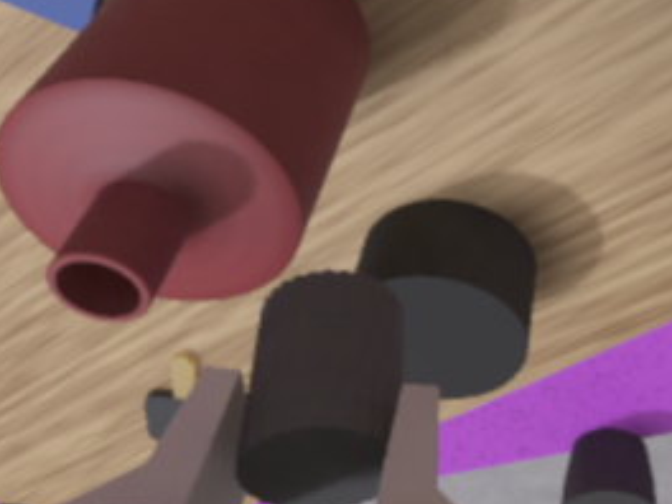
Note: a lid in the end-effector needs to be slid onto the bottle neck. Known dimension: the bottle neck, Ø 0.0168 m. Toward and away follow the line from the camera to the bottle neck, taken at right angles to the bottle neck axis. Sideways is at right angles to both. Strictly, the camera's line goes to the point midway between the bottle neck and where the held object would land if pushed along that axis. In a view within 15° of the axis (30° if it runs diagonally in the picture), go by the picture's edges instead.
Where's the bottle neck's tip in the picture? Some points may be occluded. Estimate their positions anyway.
[98, 290]

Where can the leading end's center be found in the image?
[333, 315]

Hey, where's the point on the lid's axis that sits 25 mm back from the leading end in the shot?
[321, 455]

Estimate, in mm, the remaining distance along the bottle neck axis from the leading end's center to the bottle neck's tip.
4 mm

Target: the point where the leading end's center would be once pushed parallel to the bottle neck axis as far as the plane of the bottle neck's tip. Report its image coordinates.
[338, 298]

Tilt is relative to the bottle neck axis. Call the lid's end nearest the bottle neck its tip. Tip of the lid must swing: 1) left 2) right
2

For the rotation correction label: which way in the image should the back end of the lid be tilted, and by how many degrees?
Left, 10°

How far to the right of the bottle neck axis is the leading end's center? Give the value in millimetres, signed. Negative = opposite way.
35

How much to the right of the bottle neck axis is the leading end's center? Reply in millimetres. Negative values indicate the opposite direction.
35
